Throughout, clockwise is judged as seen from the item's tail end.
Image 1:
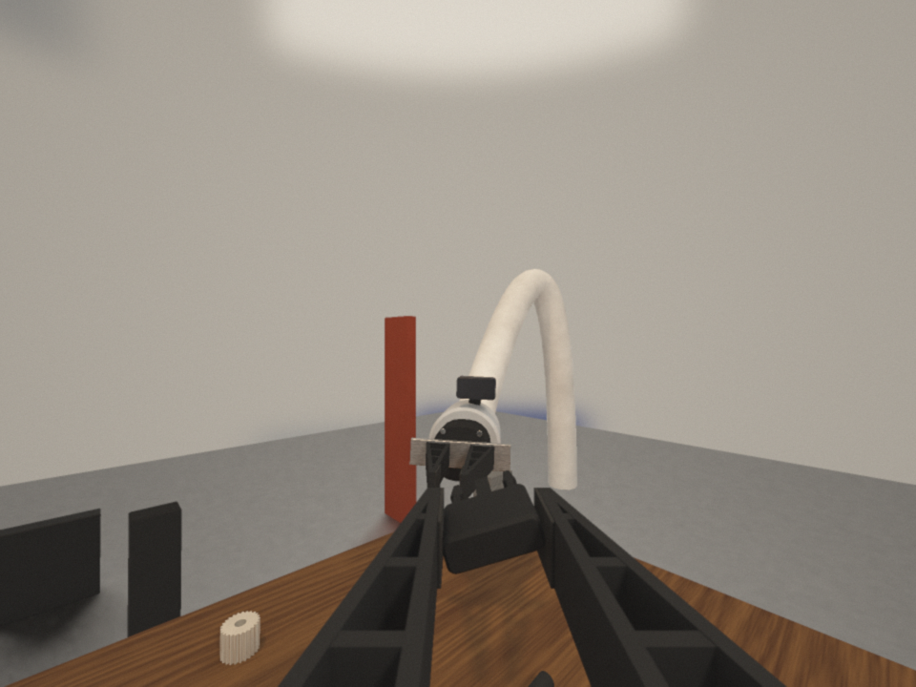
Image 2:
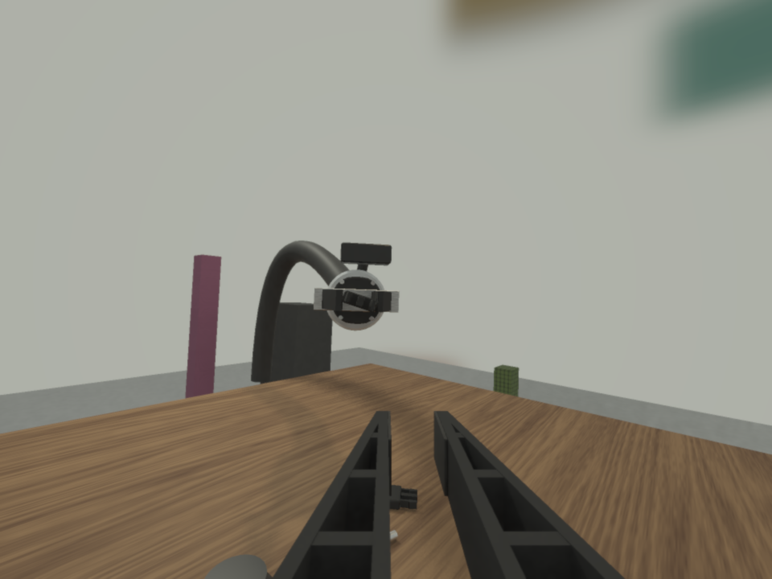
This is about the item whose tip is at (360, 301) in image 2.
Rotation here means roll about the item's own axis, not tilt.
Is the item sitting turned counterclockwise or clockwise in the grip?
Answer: Counterclockwise
